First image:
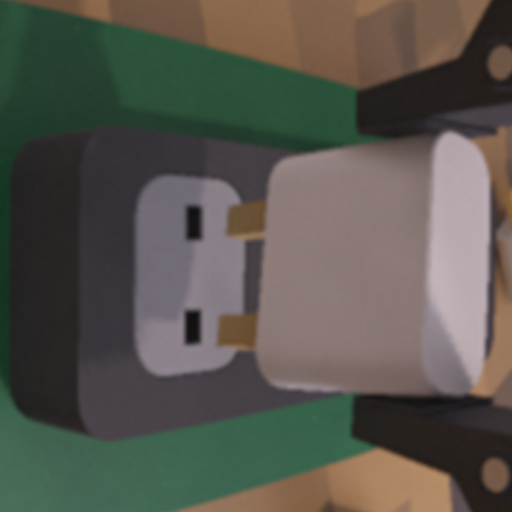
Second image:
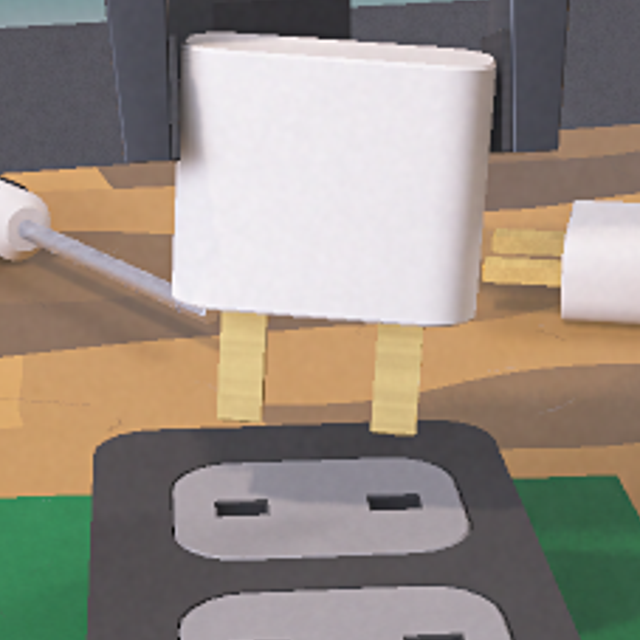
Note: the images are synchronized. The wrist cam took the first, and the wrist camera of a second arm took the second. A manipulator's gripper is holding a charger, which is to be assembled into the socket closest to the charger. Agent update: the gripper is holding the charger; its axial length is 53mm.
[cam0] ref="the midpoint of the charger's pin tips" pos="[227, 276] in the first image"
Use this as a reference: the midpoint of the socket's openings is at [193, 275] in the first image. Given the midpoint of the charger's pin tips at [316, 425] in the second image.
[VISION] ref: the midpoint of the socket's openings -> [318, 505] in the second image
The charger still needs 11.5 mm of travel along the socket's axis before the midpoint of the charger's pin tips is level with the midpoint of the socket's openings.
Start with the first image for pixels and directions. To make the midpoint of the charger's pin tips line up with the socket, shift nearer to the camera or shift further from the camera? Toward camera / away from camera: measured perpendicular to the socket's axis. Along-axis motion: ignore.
further
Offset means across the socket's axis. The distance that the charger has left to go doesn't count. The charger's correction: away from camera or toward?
Away from the camera.
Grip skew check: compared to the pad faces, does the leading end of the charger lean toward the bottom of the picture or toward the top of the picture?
down
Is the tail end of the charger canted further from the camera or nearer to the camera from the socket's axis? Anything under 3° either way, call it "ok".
nearer
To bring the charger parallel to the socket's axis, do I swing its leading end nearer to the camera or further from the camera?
nearer
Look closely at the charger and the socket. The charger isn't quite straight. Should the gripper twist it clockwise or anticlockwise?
anticlockwise
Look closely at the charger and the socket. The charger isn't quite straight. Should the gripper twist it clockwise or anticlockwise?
anticlockwise
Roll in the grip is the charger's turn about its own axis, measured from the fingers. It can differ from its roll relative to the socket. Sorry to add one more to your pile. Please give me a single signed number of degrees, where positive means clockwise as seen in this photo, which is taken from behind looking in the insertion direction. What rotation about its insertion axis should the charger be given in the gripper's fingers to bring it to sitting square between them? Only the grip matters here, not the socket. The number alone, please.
-9.6
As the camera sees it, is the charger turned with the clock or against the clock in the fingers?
with
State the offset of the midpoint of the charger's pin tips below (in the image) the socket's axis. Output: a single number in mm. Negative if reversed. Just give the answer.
0
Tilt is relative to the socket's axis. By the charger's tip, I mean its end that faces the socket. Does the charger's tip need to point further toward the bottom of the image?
No
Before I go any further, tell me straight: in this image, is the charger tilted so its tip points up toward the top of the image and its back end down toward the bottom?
No
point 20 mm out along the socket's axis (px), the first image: [267, 277]
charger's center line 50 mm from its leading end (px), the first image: [443, 264]
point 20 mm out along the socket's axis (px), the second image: [318, 375]
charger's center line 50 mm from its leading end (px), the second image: [338, 73]
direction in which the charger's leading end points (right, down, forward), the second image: [-0.06, 0.95, 0.31]
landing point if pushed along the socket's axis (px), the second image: [316, 498]
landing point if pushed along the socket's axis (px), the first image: [186, 275]
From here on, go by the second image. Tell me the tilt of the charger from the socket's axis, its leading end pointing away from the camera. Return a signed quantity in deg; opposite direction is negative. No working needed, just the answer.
-4.5
